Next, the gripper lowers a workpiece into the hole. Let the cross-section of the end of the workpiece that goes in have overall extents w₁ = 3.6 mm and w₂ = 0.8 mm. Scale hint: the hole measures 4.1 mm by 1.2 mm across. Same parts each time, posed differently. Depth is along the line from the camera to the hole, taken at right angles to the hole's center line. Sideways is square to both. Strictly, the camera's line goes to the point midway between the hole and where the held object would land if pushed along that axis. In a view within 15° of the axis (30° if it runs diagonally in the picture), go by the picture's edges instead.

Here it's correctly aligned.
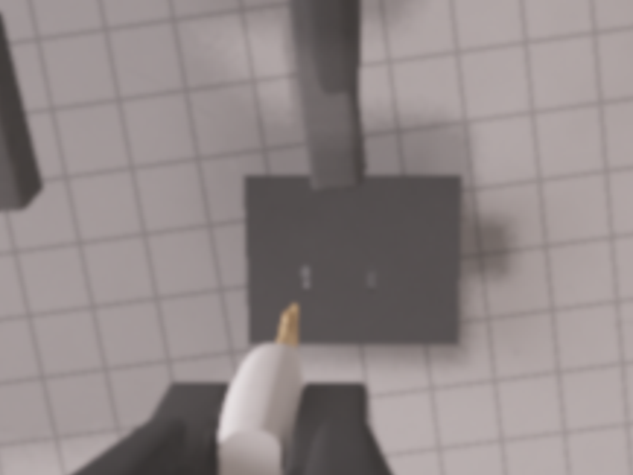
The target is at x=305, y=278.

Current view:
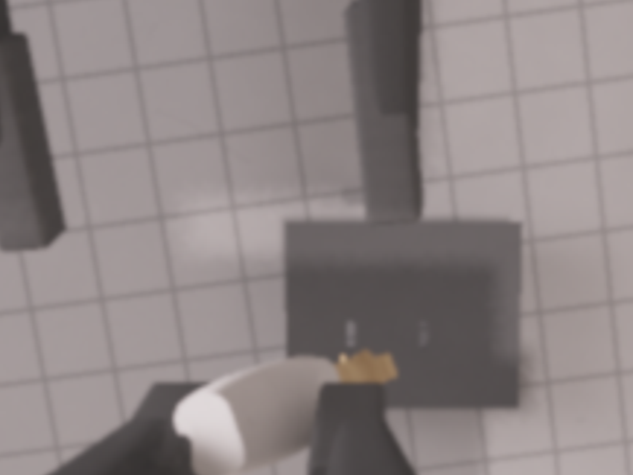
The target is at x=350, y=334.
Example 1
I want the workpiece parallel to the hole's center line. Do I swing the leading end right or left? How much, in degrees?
left, 16 deg

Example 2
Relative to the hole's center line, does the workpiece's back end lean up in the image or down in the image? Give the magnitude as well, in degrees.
up, 3 deg

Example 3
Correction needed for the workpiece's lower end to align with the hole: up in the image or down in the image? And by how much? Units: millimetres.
up, 3.4 mm

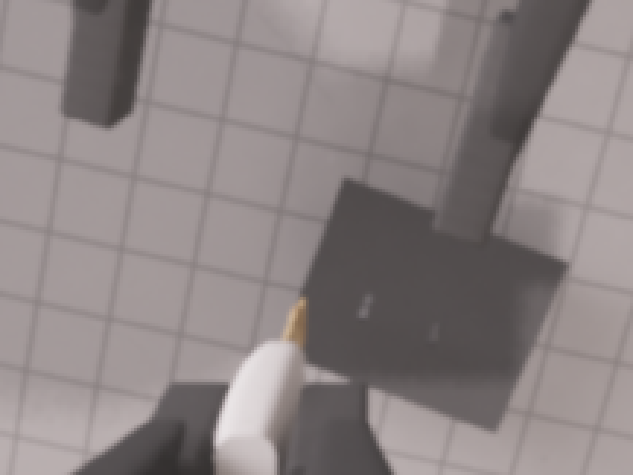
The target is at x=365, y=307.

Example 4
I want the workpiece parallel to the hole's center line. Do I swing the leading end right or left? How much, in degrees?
left, 1 deg

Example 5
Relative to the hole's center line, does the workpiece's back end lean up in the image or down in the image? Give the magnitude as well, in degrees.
down, 1 deg

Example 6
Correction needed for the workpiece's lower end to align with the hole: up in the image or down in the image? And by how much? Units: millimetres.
down, 0.9 mm

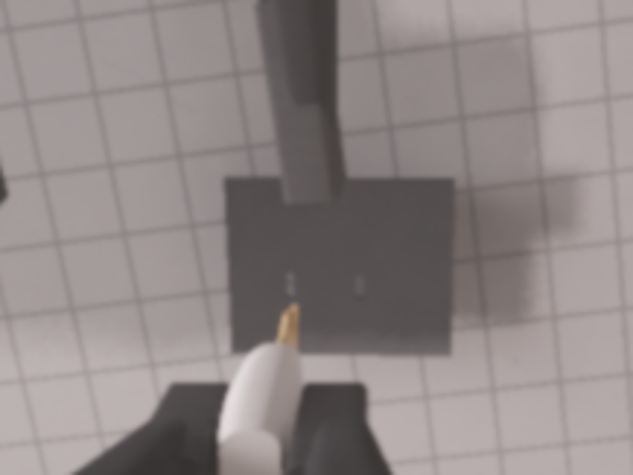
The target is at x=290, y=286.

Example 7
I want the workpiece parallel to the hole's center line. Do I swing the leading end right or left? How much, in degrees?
right, 1 deg

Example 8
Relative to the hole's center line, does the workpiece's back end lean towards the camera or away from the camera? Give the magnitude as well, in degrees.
towards, 4 deg

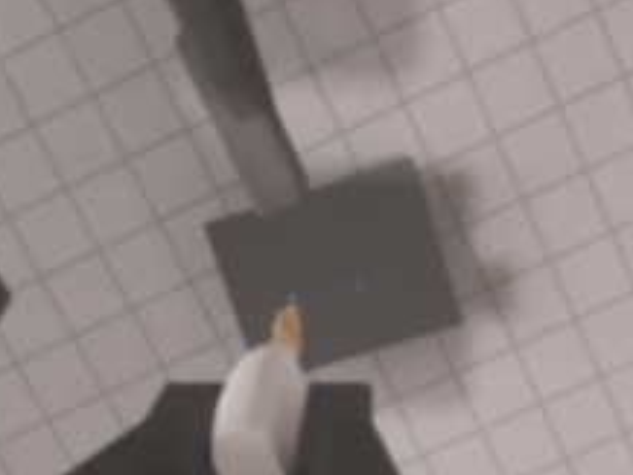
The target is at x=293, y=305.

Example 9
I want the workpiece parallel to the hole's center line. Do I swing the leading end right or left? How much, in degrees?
0 deg

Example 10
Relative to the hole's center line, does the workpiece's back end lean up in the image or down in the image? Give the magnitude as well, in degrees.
0 deg

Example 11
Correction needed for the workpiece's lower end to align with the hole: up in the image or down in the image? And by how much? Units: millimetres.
down, 3.6 mm

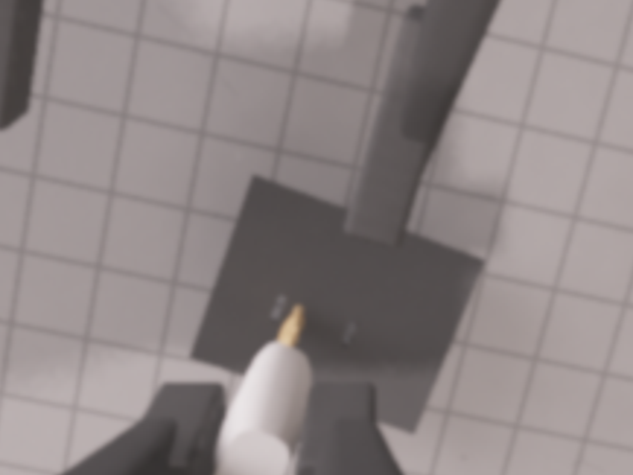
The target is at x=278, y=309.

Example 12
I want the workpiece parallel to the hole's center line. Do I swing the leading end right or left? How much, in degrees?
left, 3 deg

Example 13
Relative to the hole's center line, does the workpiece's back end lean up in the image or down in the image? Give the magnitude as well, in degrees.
up, 1 deg

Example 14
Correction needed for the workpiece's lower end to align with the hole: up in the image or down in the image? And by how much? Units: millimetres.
up, 1.1 mm

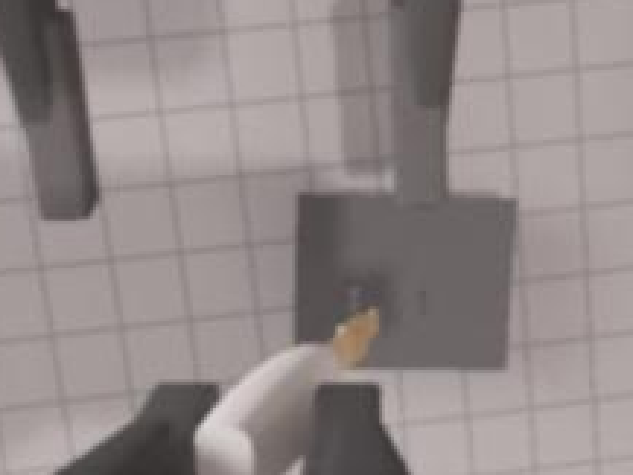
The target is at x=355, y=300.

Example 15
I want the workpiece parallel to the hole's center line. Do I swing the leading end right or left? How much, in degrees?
left, 19 deg

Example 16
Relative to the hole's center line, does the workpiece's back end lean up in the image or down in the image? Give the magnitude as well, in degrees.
down, 2 deg

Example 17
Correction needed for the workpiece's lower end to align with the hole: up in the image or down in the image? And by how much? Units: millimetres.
down, 1.2 mm
